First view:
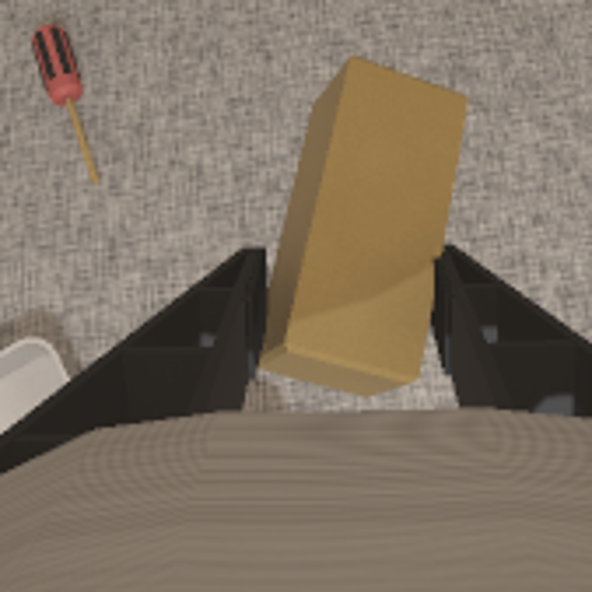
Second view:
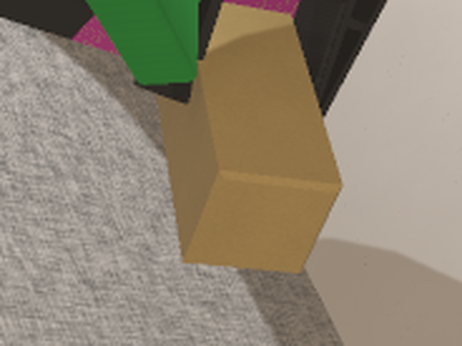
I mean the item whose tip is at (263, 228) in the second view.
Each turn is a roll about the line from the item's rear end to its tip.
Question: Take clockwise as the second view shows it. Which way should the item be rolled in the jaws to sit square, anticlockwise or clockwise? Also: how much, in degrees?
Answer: 19° clockwise
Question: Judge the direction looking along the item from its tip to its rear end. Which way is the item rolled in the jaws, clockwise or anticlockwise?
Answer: Anticlockwise
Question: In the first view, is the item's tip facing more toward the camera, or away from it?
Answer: Away
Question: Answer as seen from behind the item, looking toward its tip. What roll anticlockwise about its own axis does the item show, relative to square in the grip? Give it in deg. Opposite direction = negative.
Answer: -19
